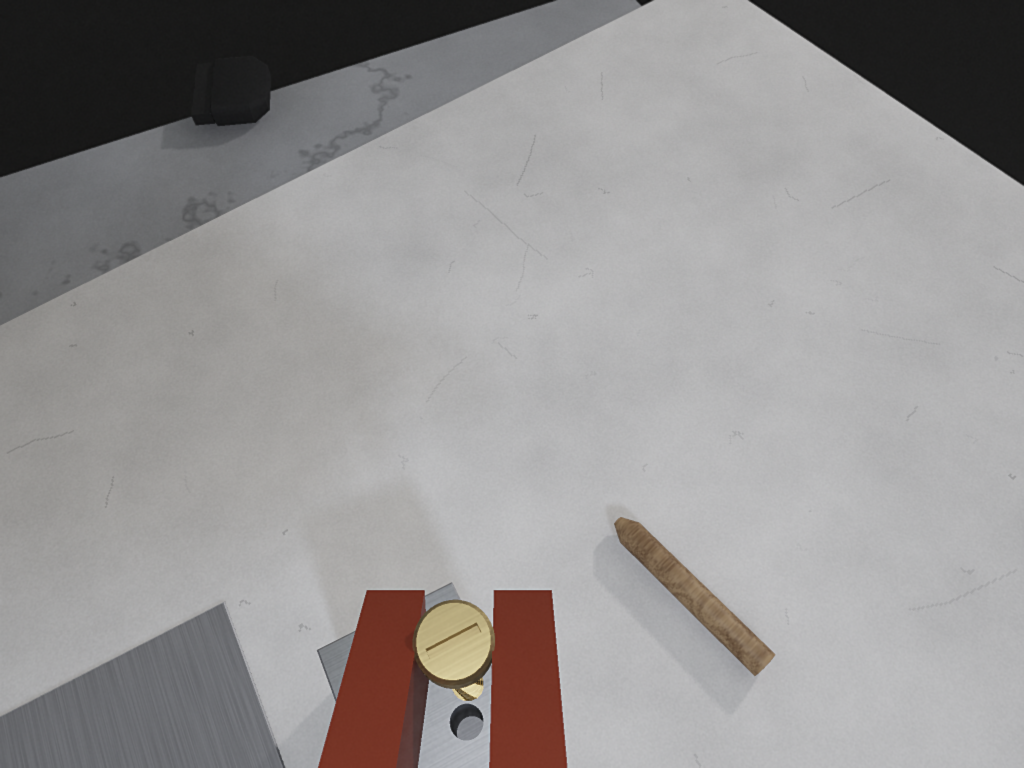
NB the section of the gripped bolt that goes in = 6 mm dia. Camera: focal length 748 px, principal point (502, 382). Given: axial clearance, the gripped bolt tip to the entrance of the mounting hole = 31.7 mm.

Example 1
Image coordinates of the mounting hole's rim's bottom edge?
(466, 740)

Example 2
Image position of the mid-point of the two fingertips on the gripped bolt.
(461, 628)

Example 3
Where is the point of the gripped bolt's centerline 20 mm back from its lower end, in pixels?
(462, 666)

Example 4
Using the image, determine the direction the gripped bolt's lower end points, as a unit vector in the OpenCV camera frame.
[0.01, 0.50, 0.87]

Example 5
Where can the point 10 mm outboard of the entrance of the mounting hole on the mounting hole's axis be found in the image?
(464, 716)

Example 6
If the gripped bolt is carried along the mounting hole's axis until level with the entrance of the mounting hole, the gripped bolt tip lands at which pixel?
(474, 705)

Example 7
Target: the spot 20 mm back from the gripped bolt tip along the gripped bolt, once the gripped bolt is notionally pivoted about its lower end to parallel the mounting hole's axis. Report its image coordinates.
(462, 666)

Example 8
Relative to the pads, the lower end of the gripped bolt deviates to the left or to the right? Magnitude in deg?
0°

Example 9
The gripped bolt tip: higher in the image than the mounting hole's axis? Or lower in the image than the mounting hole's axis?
Higher

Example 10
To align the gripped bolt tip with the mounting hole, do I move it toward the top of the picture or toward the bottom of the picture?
Down

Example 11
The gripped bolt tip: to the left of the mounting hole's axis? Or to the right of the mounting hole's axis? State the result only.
Right

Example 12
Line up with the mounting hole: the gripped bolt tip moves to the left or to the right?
Left

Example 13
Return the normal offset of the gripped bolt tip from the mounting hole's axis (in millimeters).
3.8 mm
